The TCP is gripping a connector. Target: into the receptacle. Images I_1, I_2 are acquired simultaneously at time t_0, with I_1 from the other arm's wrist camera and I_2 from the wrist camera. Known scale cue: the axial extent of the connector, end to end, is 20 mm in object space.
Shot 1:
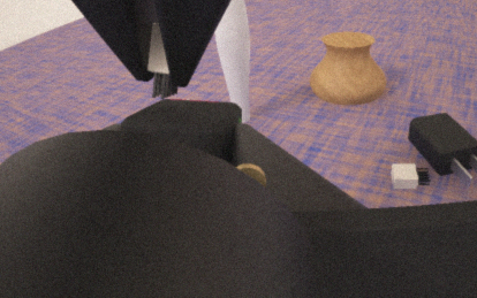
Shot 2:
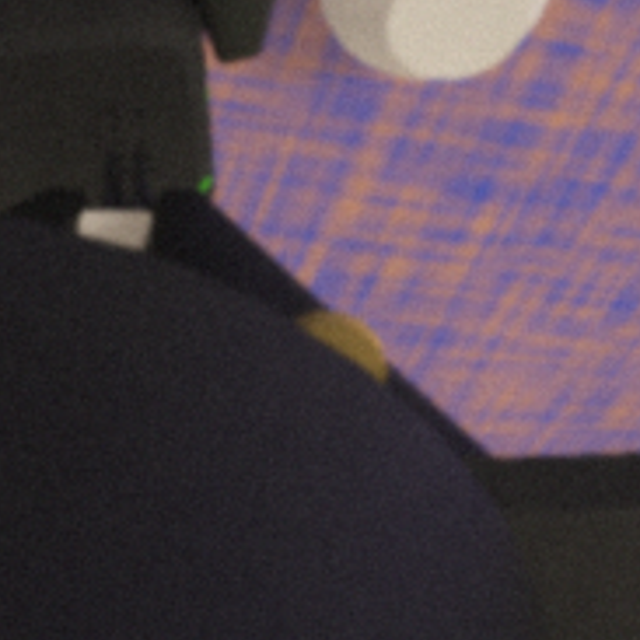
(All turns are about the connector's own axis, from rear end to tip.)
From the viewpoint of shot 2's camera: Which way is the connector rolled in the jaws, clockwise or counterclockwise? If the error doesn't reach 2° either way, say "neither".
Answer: neither
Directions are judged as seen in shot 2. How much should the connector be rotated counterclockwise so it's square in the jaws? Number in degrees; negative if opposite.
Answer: 0.0
